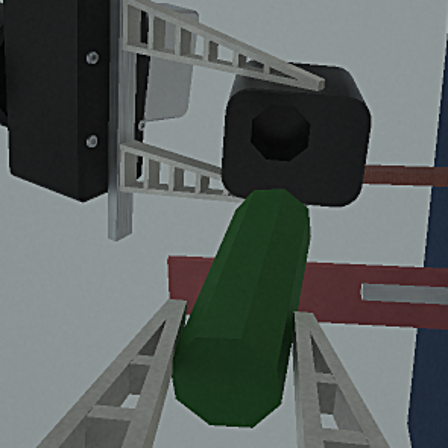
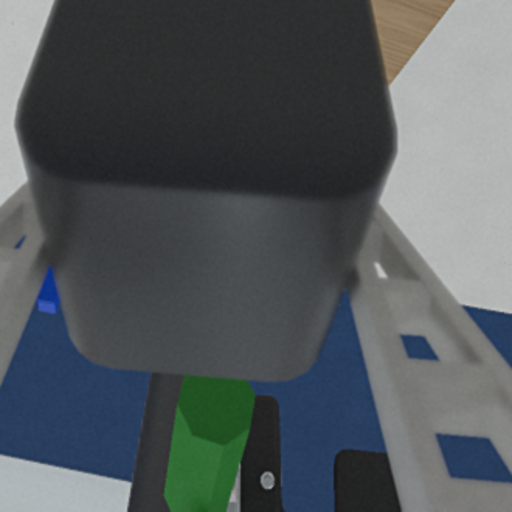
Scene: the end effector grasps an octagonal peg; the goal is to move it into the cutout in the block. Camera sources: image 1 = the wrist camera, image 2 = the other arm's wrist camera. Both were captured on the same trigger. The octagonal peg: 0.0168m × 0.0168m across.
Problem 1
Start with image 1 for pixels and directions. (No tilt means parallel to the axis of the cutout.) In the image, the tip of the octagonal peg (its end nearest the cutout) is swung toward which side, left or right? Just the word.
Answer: right
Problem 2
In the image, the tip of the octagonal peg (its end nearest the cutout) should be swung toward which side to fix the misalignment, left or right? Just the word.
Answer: left
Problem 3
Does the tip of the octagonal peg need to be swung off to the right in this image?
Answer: No.
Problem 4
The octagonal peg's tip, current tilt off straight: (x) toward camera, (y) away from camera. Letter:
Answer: x
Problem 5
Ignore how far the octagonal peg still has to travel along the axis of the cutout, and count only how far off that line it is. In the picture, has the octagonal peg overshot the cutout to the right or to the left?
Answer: It has overshot to the left.
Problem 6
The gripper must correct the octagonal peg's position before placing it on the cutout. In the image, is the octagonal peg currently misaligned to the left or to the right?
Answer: To the left
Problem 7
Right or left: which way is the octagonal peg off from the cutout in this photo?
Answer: It's off to the left.
